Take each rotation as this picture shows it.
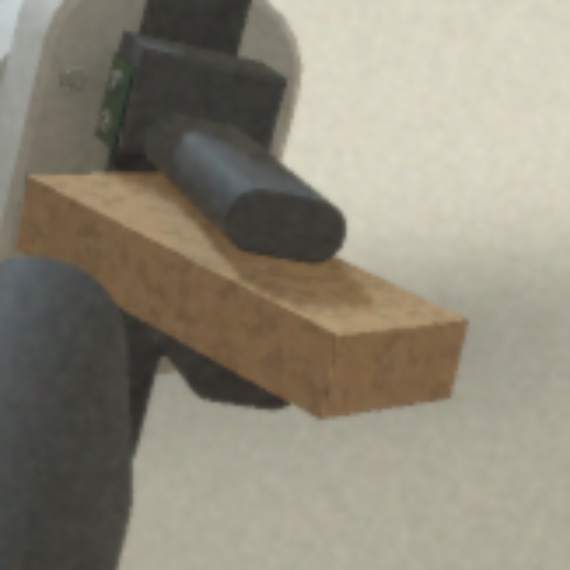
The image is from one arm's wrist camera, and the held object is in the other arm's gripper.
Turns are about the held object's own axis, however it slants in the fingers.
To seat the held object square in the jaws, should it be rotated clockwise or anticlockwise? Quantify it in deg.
5° clockwise
